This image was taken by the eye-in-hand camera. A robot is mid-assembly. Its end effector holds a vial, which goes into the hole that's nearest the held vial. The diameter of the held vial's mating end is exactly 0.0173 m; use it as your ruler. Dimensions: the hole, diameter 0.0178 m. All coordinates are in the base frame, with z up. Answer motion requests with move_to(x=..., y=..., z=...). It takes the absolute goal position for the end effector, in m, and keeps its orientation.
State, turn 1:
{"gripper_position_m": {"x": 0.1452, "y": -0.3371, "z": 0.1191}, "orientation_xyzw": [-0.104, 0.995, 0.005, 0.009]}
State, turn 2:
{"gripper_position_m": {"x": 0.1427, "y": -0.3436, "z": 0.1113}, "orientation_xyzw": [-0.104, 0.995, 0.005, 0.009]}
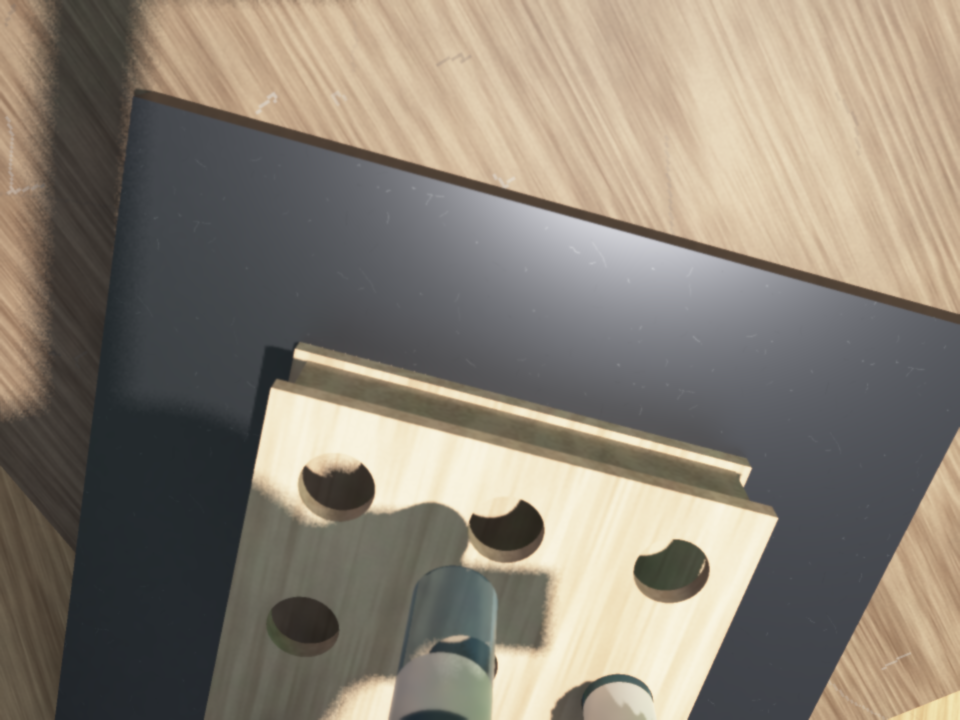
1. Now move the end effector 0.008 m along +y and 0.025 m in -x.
move_to(x=0.1177, y=-0.3356, z=0.1113)
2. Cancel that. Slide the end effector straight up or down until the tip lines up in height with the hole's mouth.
move_to(x=0.1427, y=-0.3436, z=0.0834)
